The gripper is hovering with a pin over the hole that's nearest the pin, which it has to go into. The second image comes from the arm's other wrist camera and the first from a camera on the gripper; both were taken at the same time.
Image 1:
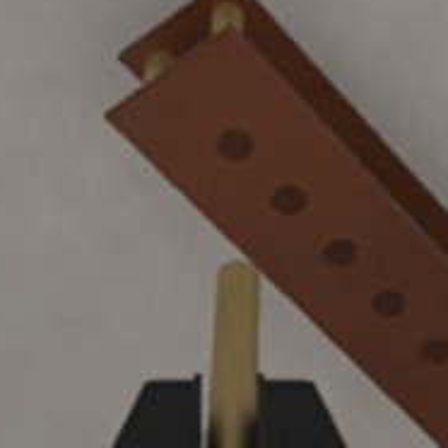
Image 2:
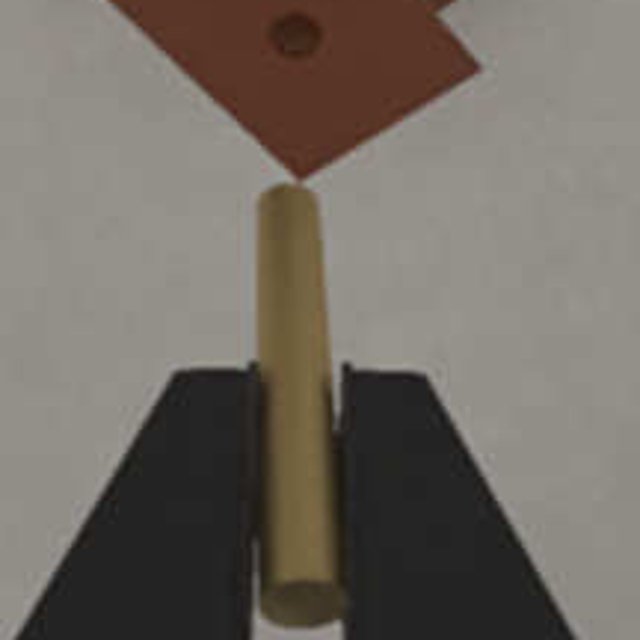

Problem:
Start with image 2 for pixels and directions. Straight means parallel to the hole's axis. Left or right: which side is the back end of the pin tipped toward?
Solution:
Right
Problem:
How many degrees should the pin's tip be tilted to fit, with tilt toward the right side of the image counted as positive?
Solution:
2°
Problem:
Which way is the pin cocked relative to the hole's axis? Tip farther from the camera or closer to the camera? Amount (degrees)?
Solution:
1 deg farther
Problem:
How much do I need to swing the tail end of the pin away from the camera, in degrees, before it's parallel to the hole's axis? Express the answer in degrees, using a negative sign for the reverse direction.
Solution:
+1
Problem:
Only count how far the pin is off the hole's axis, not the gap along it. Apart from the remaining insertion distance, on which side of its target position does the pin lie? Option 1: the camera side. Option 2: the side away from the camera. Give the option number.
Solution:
2
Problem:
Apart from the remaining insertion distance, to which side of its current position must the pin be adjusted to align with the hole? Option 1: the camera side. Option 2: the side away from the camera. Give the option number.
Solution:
1
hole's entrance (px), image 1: (234, 145)
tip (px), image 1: (238, 276)
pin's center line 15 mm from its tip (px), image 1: (234, 383)
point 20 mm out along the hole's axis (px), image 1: (234, 241)
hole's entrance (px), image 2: (295, 35)
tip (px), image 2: (288, 207)
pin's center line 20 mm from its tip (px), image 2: (295, 389)
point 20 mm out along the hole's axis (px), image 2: (295, 152)
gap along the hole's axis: 27 mm
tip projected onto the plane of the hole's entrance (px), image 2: (290, 41)
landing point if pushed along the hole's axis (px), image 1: (238, 141)
